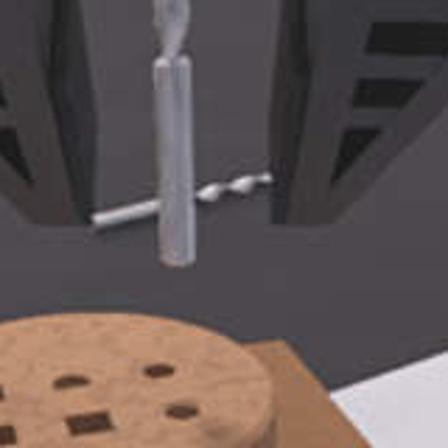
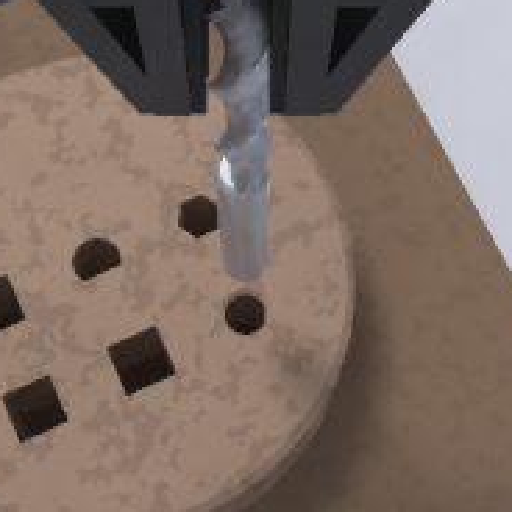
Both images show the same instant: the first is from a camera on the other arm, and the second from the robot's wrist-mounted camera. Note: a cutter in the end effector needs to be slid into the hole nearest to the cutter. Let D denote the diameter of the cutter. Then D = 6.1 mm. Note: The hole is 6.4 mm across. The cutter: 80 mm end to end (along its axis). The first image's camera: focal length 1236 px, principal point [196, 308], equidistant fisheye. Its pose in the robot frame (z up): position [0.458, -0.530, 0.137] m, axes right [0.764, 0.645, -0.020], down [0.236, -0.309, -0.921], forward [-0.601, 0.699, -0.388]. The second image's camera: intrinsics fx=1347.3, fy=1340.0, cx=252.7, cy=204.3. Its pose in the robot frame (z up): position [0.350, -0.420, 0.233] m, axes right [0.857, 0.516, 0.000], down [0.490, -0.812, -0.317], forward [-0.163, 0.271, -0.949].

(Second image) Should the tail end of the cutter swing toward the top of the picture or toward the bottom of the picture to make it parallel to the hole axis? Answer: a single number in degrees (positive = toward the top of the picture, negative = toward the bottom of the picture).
0.0
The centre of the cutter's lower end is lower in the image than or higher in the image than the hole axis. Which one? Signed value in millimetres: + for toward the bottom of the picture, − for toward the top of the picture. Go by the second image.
0.1
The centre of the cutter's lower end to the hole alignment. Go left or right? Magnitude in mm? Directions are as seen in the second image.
0.1 mm left
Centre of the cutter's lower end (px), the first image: [177, 261]
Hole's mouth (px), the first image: [181, 409]
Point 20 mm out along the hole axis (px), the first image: [179, 310]
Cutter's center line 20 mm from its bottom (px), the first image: [174, 151]
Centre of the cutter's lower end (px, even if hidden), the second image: [245, 261]
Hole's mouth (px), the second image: [245, 313]
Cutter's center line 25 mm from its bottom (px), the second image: [243, 201]
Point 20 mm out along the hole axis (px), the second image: [244, 279]
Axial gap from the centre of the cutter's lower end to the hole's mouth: 29.4 mm
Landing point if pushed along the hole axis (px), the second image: [246, 313]
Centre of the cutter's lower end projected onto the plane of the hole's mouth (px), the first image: [182, 410]
